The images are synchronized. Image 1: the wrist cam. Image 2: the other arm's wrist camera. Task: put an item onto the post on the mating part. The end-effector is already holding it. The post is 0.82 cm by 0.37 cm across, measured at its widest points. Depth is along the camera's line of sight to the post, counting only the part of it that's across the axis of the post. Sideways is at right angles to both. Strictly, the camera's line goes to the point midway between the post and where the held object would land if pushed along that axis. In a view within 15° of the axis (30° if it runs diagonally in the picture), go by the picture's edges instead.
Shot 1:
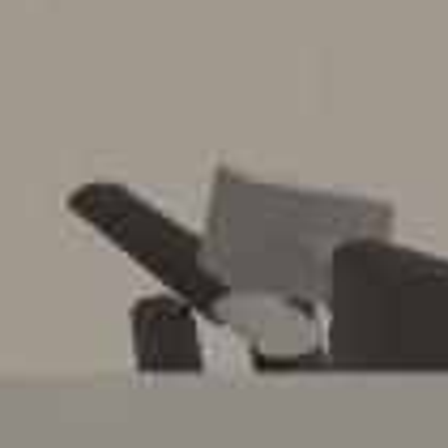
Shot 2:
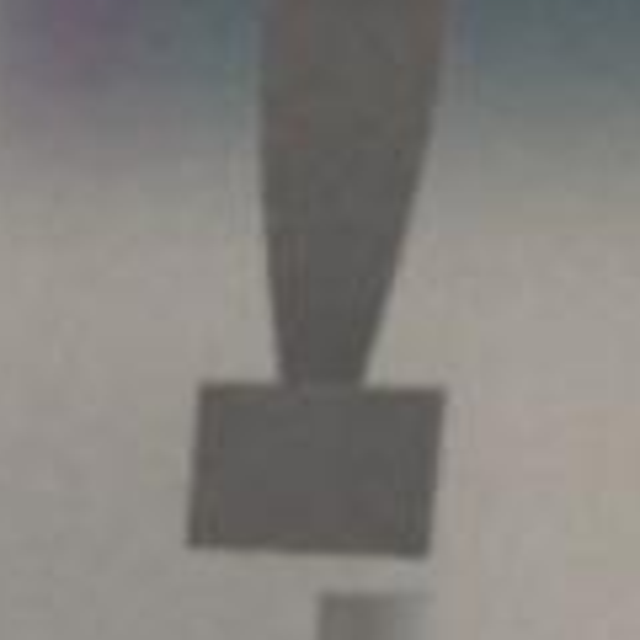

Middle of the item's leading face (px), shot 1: (276, 225)
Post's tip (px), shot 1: (291, 339)
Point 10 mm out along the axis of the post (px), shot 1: (319, 359)
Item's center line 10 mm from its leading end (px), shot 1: (306, 243)
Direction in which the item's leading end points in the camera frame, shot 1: [-0.03, -0.12, 0.99]
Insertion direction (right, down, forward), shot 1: [-0.01, -0.09, 1.00]
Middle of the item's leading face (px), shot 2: (305, 546)
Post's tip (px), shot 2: (381, 593)
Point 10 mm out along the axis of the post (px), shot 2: (392, 439)
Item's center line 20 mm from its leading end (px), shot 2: (332, 258)
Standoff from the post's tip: 0.22 cm
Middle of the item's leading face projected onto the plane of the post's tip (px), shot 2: (303, 578)
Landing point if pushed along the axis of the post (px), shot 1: (271, 222)
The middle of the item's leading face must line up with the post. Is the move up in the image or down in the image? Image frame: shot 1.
Down
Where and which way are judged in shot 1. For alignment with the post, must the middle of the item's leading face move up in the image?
No
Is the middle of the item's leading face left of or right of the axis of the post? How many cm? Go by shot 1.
0.26 cm left
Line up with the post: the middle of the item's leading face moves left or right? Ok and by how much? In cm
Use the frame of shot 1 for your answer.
0.26 cm right
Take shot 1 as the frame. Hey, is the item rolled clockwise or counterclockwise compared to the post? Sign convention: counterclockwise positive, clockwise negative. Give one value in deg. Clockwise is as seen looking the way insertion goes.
-20
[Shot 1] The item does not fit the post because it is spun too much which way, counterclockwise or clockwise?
clockwise
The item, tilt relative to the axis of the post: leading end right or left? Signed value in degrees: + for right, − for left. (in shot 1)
-1
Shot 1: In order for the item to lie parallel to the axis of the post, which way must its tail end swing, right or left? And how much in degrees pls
1 degree left
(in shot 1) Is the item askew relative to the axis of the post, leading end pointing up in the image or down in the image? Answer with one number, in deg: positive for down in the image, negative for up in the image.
-2
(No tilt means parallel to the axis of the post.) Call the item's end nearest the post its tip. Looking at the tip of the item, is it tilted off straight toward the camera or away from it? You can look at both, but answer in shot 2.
Away
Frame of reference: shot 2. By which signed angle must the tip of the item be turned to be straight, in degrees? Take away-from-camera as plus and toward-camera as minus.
-2°
